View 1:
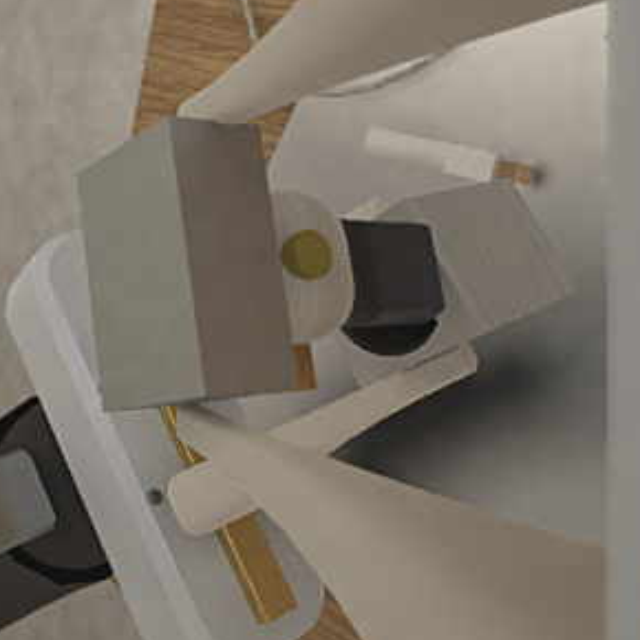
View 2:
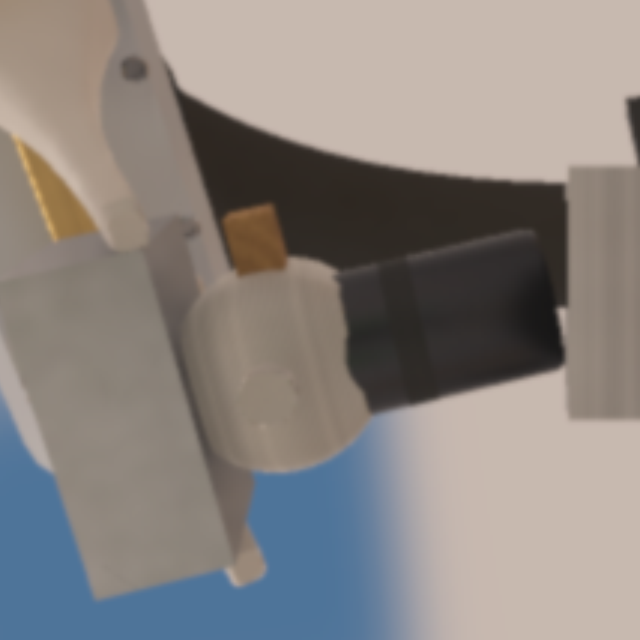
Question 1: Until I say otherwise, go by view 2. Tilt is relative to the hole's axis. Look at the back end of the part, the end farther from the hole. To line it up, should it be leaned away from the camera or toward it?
Away
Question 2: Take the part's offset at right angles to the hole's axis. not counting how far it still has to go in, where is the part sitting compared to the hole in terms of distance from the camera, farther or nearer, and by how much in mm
farther, 10 mm
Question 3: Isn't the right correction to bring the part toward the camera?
Yes
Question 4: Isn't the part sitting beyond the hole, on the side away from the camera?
Yes
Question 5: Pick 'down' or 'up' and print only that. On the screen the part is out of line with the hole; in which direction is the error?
down
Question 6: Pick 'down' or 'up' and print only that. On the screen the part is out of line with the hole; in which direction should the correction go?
up
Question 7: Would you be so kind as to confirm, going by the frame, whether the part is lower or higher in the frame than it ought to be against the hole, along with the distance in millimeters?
Lower, 1 mm
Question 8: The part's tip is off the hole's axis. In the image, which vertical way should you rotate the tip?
Down
